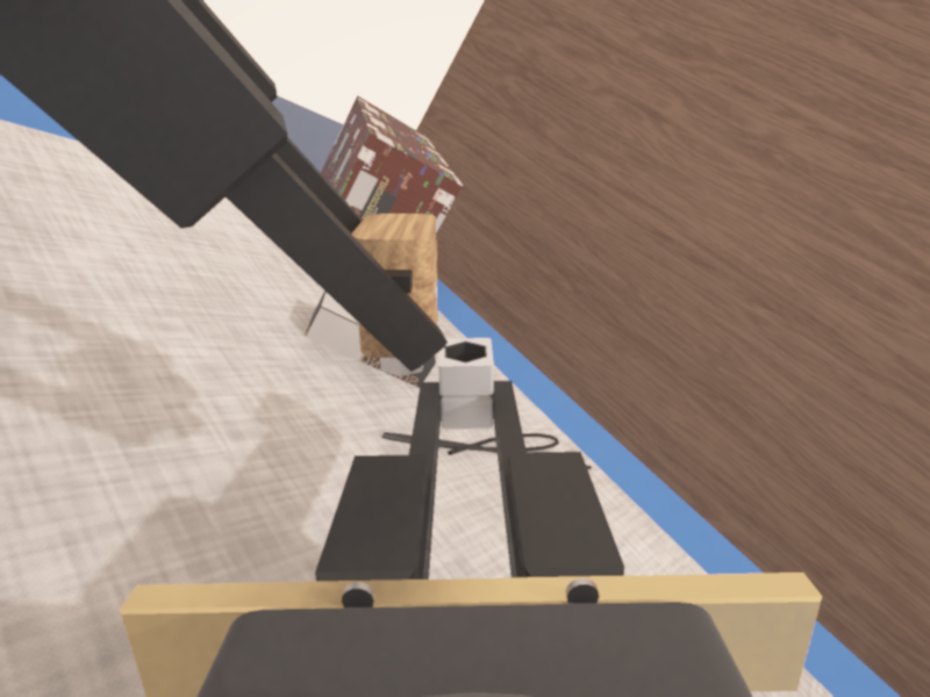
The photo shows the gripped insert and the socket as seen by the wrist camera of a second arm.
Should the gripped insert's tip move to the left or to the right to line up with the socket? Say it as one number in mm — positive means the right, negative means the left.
17.5
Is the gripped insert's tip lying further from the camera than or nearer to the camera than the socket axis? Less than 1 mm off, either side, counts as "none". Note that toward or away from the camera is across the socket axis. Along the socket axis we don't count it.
Nearer
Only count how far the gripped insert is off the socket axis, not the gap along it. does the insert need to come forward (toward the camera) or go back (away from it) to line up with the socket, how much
back, 26.6 mm
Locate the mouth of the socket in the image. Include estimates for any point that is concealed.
(465, 351)
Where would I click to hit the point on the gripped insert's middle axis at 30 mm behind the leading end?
(397, 249)
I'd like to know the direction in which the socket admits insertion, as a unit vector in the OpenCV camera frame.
[0.02, 0.89, 0.46]
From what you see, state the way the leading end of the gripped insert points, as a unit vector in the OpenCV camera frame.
[0.00, 0.92, 0.40]
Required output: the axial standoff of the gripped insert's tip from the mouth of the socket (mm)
10.4 mm
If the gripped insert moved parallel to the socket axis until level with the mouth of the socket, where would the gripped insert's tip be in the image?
(405, 401)
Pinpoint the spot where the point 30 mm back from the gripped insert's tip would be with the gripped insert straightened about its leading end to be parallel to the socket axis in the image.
(394, 252)
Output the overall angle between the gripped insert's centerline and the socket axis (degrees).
3.7°
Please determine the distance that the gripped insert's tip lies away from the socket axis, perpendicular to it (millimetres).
31.9 mm
